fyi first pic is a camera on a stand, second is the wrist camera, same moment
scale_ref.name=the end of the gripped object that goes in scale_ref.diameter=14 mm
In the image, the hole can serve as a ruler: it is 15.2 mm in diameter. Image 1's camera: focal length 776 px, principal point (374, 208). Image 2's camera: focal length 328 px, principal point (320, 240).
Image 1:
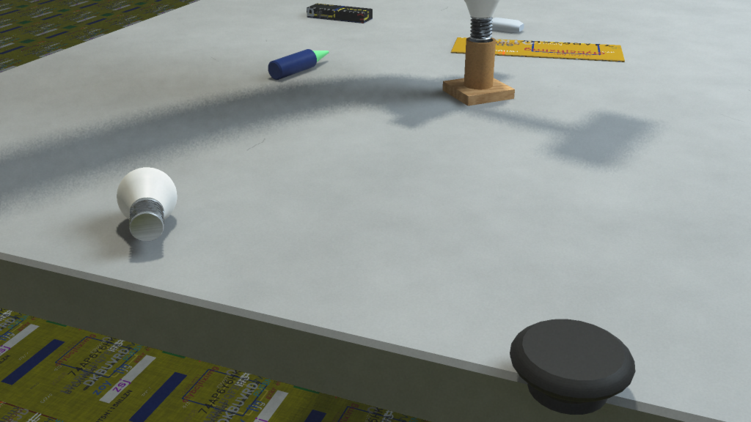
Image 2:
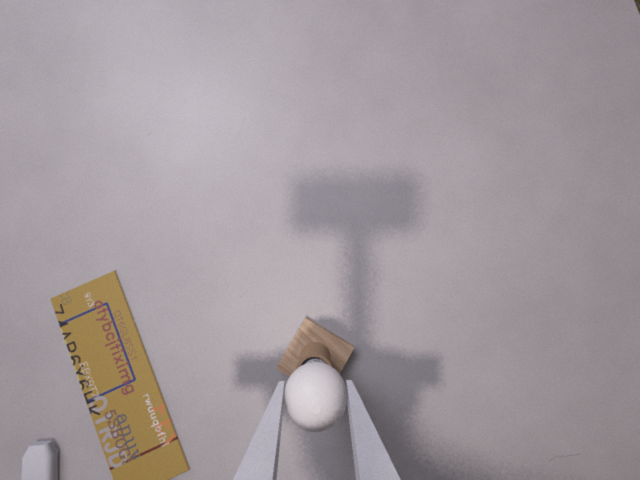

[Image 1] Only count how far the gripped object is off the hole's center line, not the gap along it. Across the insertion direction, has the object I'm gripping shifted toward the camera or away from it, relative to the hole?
It has shifted toward the camera.

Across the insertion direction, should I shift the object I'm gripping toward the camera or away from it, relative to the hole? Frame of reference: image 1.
I should shift it away from the camera.

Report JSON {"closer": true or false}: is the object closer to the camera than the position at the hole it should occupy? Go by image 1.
{"closer": true}
